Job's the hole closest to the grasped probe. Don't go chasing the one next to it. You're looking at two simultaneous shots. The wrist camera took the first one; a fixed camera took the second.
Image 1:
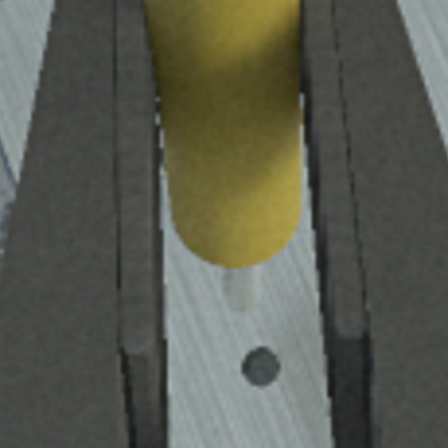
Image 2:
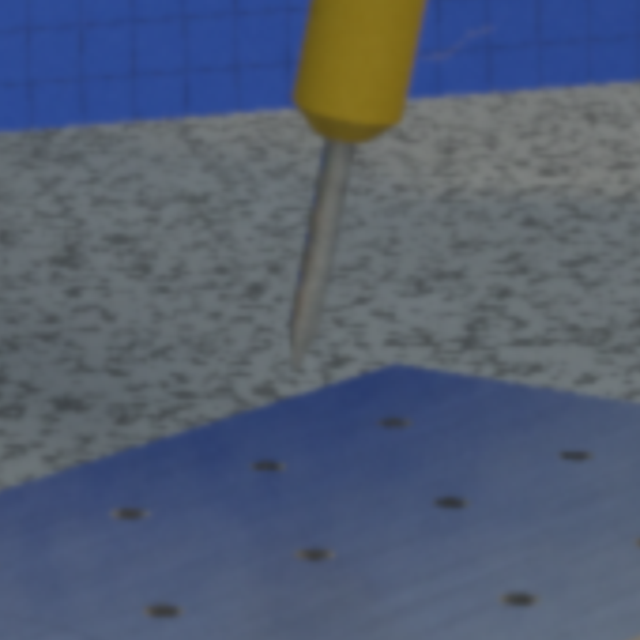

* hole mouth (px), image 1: (260, 367)
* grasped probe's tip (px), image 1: (243, 311)
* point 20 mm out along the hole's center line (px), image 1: (205, 313)
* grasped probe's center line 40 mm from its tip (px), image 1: (225, 50)
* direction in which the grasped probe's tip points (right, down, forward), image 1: [-0.01, 0.55, 0.83]
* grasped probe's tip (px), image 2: (295, 370)
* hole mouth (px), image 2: (267, 466)
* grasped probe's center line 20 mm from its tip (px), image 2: (350, 88)
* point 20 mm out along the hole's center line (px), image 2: (260, 177)
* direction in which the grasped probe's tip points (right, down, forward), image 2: [-0.15, 0.97, 0.21]
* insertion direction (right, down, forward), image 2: [0.05, 0.99, 0.13]
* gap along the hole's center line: 6.3 mm
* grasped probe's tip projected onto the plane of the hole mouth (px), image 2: (297, 461)
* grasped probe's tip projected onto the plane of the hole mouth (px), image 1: (259, 328)

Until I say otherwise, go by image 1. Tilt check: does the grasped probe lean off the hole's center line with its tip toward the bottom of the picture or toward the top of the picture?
down

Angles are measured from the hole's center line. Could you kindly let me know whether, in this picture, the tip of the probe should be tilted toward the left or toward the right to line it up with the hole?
The tip should be tilted toward the right.

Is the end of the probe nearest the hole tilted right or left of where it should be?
left

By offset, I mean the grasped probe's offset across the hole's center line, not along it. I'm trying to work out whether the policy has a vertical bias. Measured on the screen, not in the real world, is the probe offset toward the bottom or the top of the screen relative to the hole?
Top

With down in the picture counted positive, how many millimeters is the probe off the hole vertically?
-2.4 mm
